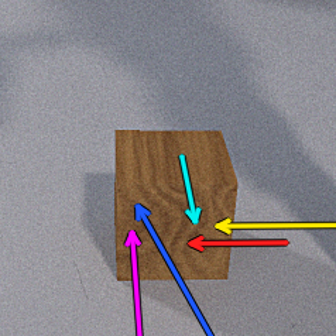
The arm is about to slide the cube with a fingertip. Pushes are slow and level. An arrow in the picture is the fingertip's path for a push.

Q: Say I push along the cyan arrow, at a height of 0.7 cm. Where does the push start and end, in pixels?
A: From (181, 156) to (195, 221)

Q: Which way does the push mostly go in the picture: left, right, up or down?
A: down

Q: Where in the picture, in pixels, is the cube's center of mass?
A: (170, 203)

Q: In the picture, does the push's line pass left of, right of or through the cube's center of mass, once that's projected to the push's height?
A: Right of it

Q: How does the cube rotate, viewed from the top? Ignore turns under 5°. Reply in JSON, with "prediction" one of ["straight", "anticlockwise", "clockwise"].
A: {"prediction": "clockwise"}
